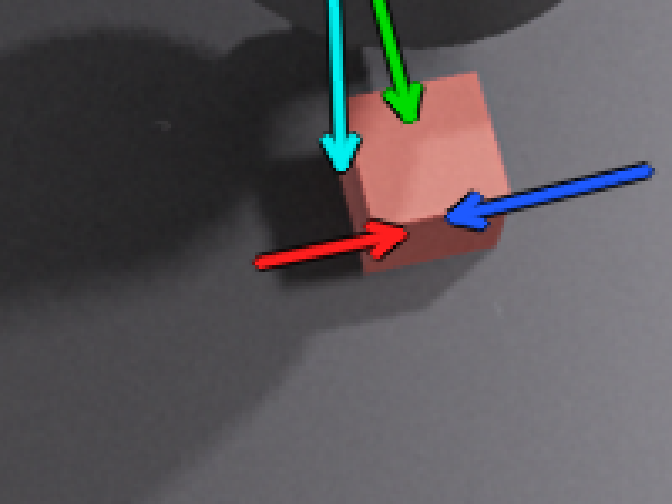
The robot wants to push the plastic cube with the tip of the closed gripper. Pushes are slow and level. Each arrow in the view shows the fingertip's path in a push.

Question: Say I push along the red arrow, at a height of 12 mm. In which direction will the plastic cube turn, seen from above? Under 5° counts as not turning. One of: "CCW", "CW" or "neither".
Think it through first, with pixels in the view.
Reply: The push goes from (260, 262) to (399, 234).
In the view, it goes mostly right.
The center of mass is at (420, 174).
The push's line passes below the center of mass.
Pushing right, below the center of mass, turns it counterclockwise.
Answer: CCW
